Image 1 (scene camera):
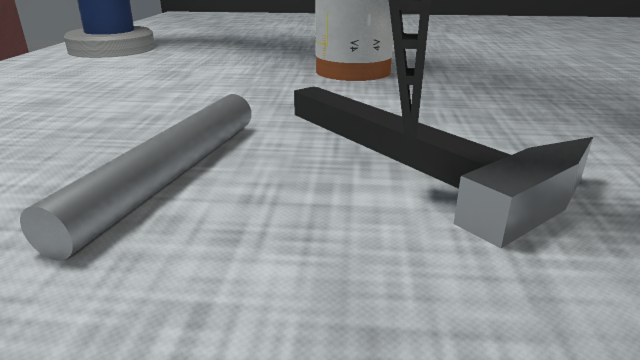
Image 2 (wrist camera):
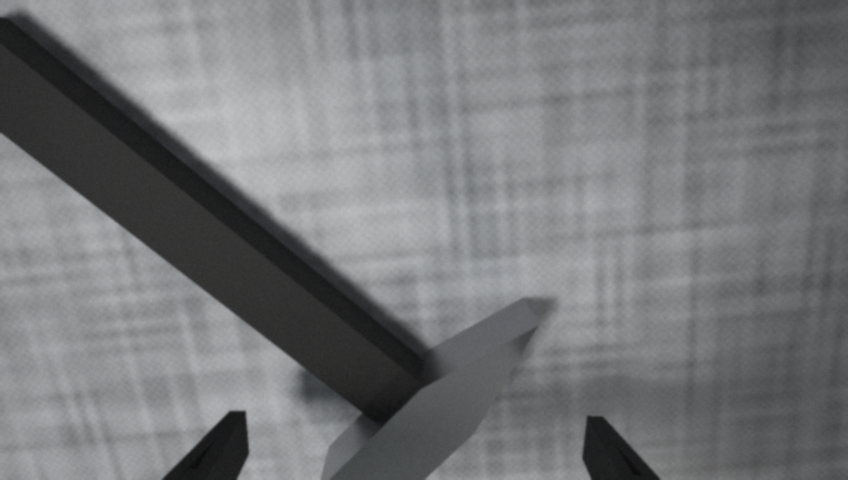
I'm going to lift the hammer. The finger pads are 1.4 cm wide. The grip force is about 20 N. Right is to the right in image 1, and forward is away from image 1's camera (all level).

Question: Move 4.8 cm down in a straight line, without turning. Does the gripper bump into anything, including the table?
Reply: Yes
